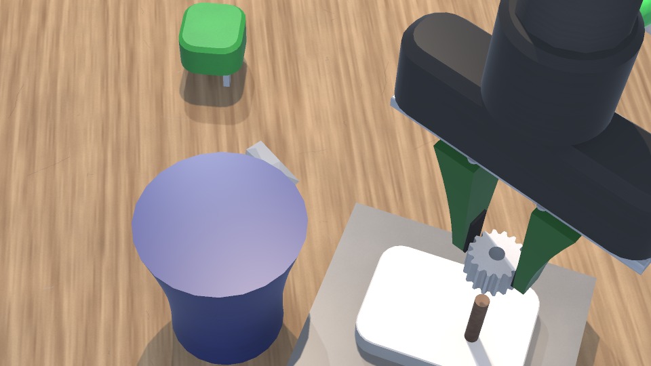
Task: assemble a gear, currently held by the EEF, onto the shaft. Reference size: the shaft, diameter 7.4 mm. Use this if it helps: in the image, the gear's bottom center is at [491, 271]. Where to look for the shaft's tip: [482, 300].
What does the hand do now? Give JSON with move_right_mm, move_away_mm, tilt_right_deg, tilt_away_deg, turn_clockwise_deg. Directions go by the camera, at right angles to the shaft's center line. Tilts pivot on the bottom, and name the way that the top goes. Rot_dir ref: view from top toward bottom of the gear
{"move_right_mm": 0.1, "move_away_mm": 0.0, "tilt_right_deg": 0, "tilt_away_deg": 0, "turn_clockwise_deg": 0}
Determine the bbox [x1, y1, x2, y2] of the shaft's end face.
[475, 293, 489, 307]
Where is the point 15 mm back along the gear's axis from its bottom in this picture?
[496, 254]
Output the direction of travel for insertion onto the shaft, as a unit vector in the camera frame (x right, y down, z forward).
[-0.04, 0.59, 0.81]
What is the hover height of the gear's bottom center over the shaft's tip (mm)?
27.0 mm
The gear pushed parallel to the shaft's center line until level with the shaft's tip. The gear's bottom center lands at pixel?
[482, 300]
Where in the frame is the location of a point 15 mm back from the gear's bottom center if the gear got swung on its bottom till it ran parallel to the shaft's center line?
[496, 254]
